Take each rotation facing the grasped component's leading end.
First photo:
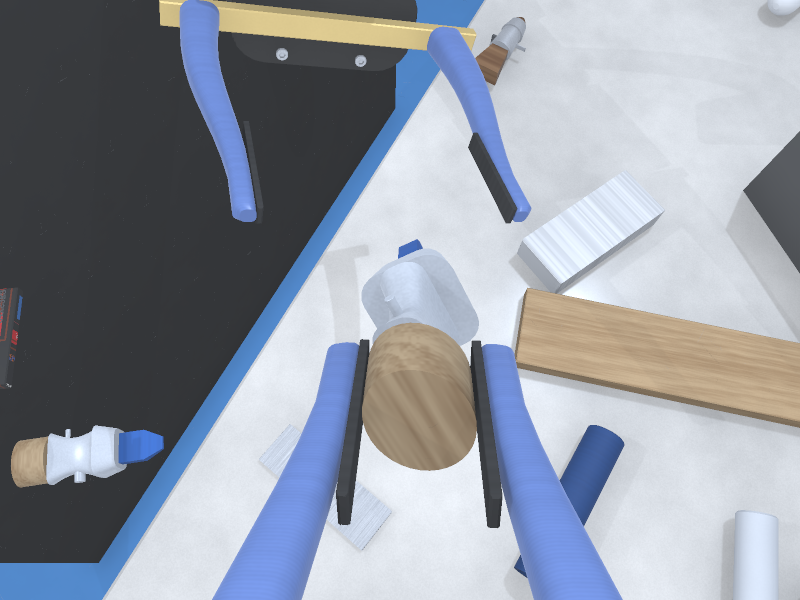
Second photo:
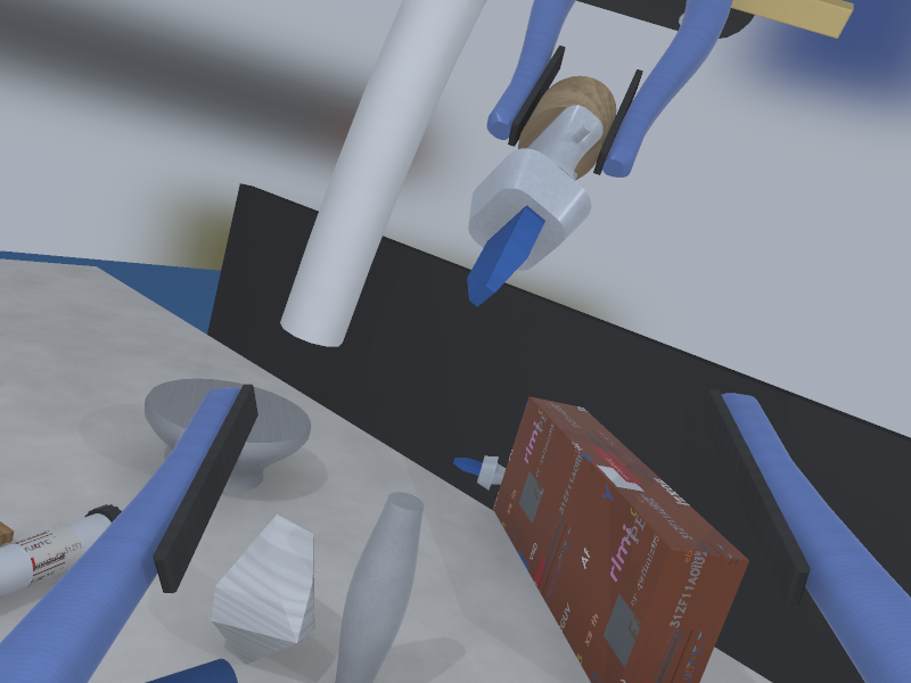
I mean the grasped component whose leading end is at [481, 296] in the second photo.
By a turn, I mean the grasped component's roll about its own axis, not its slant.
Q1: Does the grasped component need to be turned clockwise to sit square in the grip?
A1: No

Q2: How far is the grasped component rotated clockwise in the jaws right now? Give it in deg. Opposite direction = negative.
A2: +27
